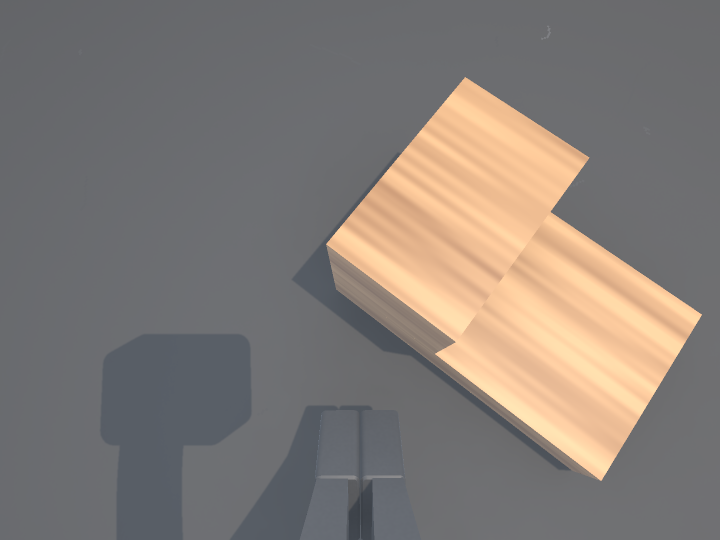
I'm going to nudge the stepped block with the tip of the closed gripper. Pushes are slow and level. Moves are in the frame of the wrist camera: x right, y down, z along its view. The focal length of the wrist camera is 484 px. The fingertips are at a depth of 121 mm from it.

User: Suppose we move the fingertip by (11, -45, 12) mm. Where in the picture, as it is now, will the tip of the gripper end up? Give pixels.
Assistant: (400, 261)

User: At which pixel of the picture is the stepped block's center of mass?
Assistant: (484, 271)

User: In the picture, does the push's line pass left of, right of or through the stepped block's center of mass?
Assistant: Left of it

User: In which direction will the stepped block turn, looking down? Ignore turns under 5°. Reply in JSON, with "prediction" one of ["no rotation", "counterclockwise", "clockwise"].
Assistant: {"prediction": "clockwise"}
